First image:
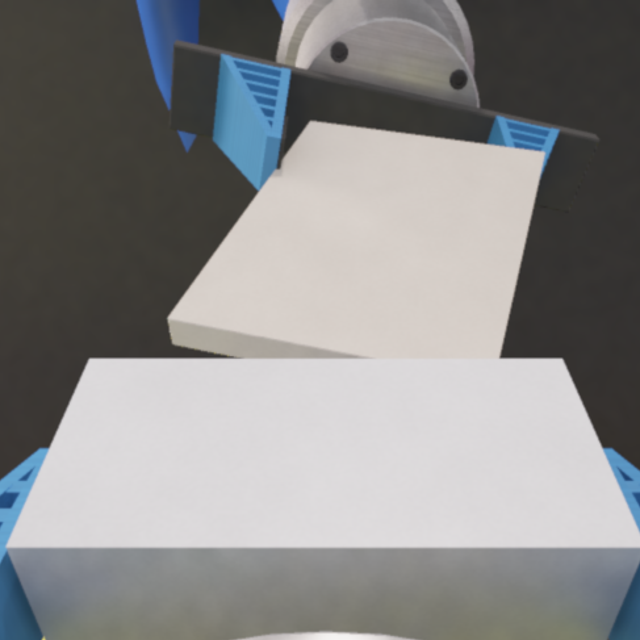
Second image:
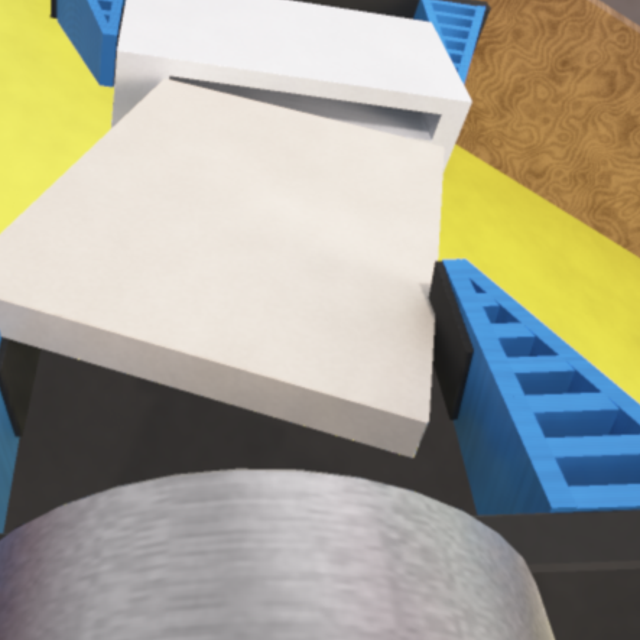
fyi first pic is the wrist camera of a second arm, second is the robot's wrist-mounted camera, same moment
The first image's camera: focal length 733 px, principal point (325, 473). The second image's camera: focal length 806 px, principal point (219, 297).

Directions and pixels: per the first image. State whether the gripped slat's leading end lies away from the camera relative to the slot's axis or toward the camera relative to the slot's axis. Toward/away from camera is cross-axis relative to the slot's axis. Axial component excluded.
Toward
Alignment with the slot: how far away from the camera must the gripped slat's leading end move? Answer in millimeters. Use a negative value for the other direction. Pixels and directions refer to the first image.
0.9
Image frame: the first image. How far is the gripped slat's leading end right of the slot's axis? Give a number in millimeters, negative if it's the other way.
2.4
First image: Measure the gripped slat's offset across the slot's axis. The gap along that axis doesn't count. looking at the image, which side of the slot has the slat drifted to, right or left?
right
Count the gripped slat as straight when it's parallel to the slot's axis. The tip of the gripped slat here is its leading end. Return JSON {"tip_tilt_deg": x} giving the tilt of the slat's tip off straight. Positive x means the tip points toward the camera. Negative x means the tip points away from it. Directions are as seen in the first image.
{"tip_tilt_deg": -8}
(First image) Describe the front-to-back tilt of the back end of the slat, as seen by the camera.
Leaning toward the camera
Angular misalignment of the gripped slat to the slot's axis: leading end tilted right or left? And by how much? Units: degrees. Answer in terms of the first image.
17° left
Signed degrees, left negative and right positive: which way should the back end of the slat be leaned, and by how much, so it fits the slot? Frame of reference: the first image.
-17°
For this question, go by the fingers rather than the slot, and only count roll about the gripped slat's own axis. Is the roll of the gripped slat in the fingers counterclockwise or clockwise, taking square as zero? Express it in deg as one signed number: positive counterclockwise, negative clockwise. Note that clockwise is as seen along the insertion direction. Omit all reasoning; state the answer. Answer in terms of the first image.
-12
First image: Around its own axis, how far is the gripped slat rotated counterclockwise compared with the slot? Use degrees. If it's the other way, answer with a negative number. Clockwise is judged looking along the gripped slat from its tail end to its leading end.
1
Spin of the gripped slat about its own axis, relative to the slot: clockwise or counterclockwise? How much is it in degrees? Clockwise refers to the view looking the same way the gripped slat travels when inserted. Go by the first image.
1° counterclockwise
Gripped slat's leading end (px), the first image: (323, 362)
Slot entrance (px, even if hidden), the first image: (308, 395)
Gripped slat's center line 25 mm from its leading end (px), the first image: (359, 284)
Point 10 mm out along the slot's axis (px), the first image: (309, 363)
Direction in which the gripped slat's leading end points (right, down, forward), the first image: [-0.29, 0.72, -0.63]
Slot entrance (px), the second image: (304, 109)
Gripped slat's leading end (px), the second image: (298, 125)
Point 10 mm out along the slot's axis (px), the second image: (309, 132)
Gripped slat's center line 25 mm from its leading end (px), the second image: (275, 170)
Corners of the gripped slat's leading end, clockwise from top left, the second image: (165, 78), (444, 146), (435, 173), (161, 105)
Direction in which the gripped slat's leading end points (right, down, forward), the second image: [0.25, -0.51, 0.82]
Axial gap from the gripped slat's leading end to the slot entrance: 9.0 mm
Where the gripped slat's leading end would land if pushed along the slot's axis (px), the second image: (294, 104)
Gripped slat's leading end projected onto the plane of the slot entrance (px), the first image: (323, 391)
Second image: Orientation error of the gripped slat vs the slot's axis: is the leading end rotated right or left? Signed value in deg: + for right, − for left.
13
